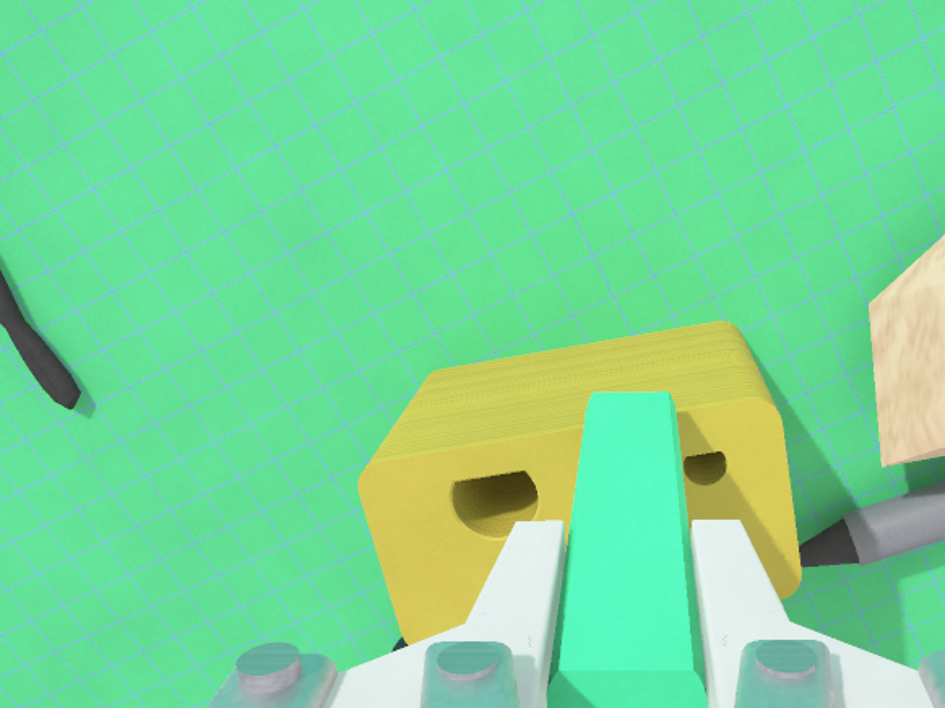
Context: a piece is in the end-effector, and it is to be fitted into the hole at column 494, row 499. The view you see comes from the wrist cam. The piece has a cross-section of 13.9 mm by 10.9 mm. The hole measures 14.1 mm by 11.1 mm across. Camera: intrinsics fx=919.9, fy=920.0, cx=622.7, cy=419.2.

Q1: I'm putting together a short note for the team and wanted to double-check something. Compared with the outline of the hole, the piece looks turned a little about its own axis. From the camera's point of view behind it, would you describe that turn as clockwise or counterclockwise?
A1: Clockwise

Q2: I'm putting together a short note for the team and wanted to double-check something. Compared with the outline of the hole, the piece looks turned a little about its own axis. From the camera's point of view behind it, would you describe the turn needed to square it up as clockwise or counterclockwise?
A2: Counterclockwise

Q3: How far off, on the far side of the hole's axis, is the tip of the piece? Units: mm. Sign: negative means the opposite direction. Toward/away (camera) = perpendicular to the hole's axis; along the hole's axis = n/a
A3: -19.8

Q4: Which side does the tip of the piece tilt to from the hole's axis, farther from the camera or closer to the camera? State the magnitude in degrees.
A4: Closer, 2°

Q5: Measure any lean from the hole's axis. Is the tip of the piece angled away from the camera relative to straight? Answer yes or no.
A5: no

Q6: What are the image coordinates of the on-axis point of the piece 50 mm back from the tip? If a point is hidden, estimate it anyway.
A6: (628, 598)

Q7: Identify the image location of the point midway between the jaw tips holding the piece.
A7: (628, 565)

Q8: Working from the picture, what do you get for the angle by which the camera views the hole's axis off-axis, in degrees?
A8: 26°

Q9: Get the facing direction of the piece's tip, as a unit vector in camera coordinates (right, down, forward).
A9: [0.01, -0.38, 0.93]

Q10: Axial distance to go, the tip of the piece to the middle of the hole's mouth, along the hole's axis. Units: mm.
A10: 4.3 mm

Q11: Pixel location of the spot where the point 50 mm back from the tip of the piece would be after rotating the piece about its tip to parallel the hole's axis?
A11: (634, 581)

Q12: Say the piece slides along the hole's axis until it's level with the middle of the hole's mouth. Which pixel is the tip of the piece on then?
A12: (631, 406)
